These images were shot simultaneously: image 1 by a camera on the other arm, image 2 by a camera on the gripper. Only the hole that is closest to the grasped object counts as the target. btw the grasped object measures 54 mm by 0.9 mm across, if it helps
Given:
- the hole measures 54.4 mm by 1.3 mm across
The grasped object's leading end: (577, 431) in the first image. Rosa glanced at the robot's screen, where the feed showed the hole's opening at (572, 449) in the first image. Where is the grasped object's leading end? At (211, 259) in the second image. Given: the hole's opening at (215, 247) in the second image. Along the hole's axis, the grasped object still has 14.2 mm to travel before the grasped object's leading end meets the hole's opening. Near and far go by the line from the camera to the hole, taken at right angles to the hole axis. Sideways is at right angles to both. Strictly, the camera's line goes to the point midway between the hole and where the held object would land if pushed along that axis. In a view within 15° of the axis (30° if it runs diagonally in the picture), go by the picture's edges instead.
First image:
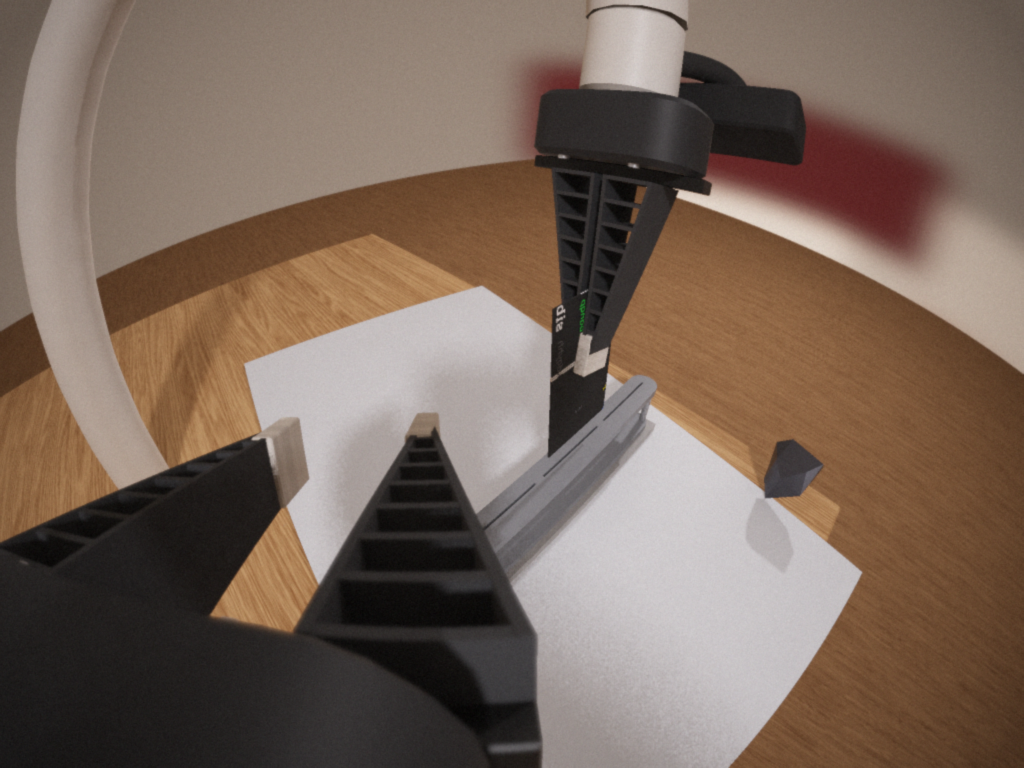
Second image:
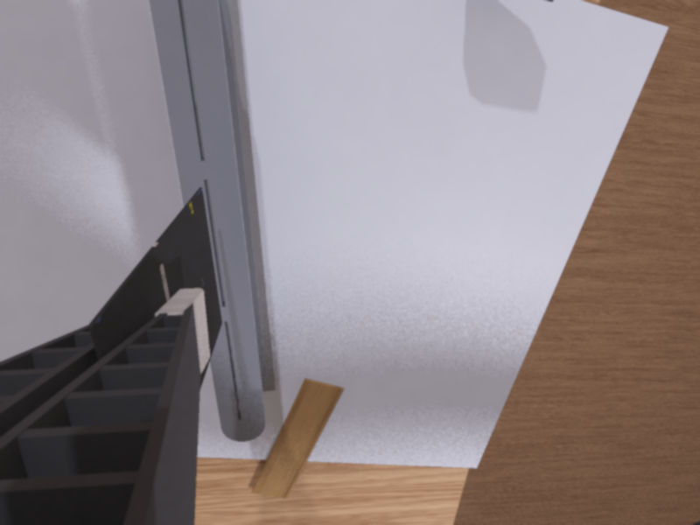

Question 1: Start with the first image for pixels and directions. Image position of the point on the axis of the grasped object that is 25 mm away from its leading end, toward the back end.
(580, 396)
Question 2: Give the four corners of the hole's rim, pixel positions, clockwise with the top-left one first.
(543, 474), (595, 426), (597, 427), (545, 475)
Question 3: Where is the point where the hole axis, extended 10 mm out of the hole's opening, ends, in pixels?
(574, 437)
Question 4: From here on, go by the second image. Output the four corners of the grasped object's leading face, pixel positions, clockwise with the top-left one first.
(200, 191), (203, 191), (222, 319), (219, 319)
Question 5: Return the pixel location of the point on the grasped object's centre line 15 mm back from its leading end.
(203, 278)
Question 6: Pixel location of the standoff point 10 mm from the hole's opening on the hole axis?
(212, 258)
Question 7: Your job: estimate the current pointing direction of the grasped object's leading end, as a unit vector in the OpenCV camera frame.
[-0.07, -0.42, 0.90]
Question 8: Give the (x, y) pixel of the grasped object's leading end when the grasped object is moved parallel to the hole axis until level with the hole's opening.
(216, 244)
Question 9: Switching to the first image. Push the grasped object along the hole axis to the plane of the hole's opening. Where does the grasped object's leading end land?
(574, 448)
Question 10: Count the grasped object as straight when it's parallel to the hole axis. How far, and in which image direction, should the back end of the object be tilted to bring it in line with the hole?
4° to the right
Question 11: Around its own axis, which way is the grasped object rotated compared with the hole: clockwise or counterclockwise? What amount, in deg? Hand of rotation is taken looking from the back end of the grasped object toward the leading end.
0°
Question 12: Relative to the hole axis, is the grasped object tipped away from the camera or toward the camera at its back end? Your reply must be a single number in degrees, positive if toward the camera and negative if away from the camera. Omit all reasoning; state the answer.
-2
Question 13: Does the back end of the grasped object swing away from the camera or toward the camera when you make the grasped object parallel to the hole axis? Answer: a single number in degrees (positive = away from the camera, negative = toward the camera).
-2
